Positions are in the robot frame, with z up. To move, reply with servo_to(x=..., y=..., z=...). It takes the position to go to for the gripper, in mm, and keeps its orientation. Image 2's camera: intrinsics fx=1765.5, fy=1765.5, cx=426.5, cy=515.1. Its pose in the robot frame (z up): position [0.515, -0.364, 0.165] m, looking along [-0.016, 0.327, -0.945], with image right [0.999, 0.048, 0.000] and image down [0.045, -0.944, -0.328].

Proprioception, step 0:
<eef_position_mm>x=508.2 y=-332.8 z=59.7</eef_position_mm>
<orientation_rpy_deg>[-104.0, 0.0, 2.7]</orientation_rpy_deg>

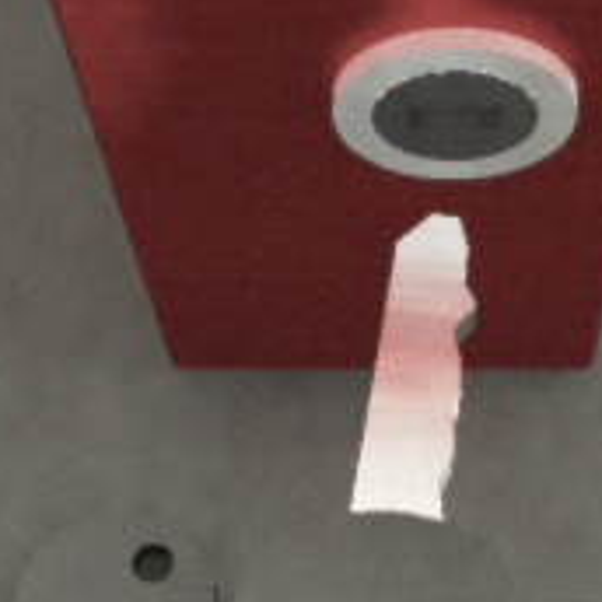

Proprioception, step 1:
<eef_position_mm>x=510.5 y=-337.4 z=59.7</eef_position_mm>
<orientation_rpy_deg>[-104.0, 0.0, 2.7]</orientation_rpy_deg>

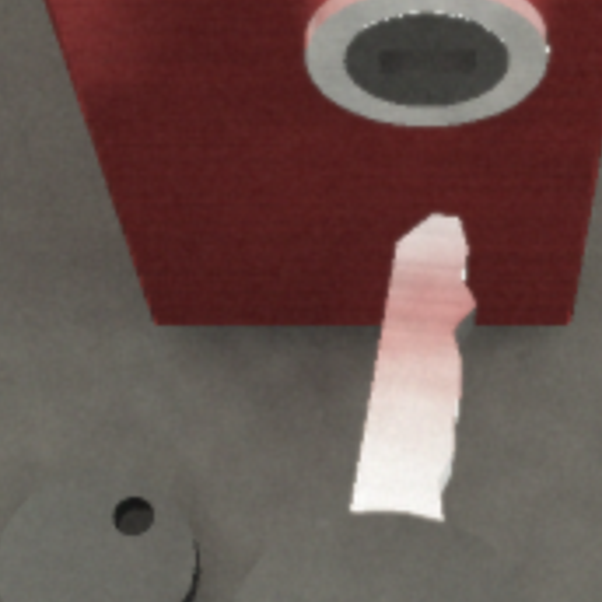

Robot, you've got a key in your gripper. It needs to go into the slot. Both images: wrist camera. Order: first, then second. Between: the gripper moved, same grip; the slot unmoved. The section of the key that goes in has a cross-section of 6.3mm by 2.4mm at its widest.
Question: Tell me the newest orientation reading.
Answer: [-104.0, 0.0, 2.7]
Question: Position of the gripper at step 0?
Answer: x=508.2 y=-332.8 z=59.7
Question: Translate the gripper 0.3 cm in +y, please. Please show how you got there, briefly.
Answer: Now at x=510.5 y=-337.4 z=59.7
Move by x=0.0 y=3.0 z=0.0
x: 510.5 + 0.0 = 510.5
y: -337.4 + 3.0 = -334.4
z: 59.7 + 0.0 = 59.7
Answer: servo_to(x=510.5, y=-334.4, z=59.7)
